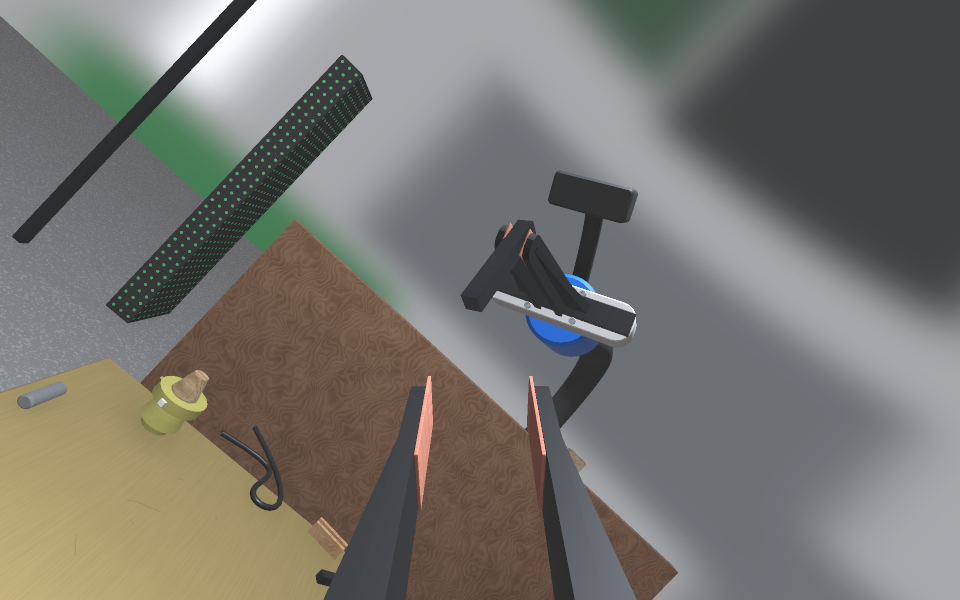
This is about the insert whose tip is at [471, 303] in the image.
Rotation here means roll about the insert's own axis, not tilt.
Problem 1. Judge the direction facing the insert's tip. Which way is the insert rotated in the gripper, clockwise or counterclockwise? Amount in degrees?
Counterclockwise, 13.5°
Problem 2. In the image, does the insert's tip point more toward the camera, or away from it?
Toward
